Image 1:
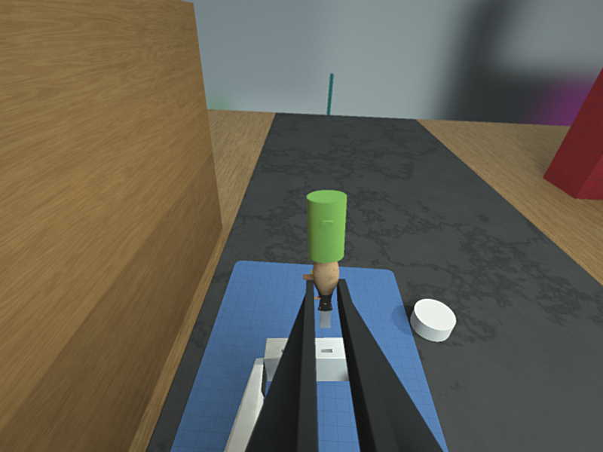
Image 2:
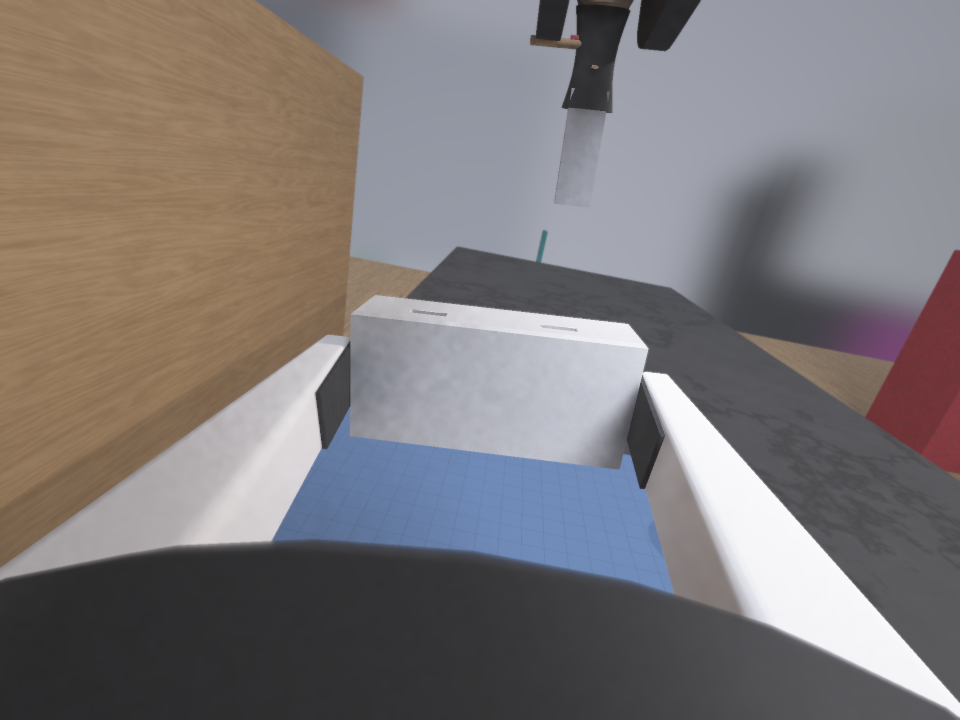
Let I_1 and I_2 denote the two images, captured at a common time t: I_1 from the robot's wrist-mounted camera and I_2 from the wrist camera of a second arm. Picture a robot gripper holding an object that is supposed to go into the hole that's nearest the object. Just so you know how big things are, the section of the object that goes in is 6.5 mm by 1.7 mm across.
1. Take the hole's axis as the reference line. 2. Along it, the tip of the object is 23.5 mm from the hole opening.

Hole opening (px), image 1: [326, 350]
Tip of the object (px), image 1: [325, 326]
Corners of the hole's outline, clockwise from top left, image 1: [321, 348], [332, 348], [332, 352], [321, 352]
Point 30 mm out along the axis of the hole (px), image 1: [327, 320]
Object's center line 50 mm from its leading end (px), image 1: [325, 264]
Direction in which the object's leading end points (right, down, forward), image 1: [0.04, 0.83, 0.56]
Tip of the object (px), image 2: [571, 205]
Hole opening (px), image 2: [558, 327]
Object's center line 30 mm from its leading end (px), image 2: [602, 13]
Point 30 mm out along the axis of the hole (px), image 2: [584, 168]
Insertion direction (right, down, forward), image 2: [-0.10, 0.93, 0.35]
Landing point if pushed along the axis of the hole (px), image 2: [552, 326]
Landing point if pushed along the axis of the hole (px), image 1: [324, 349]

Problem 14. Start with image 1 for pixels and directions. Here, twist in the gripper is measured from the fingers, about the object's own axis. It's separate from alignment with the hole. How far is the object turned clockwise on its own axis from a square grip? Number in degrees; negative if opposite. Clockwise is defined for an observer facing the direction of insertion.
0

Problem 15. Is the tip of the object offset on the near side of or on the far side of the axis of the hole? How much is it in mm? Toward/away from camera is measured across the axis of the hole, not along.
Far side, 1 mm

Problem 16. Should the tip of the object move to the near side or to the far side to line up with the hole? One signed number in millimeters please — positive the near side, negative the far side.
1

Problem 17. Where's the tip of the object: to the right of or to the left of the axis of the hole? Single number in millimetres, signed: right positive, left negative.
-1

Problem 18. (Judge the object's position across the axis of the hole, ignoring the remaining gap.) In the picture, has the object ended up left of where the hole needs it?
Yes
